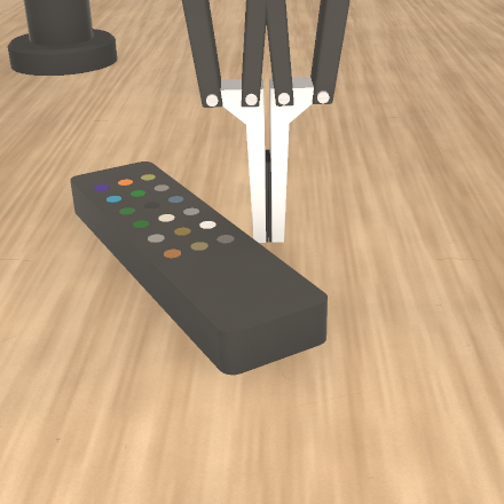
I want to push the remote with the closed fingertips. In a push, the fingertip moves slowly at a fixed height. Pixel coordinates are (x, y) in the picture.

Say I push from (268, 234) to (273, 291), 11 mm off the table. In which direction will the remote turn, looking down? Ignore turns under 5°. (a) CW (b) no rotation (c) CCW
a
